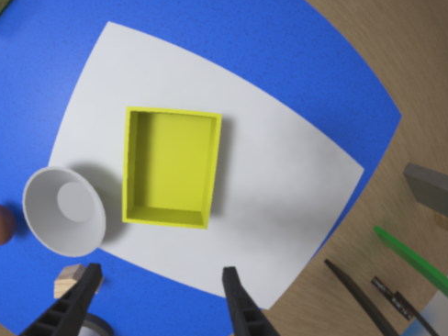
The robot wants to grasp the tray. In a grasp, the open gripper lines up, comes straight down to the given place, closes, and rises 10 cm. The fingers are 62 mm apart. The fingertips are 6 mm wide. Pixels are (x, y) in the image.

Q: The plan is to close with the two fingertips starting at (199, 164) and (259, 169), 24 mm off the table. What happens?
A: It's held firmly, and lifts cleanly.
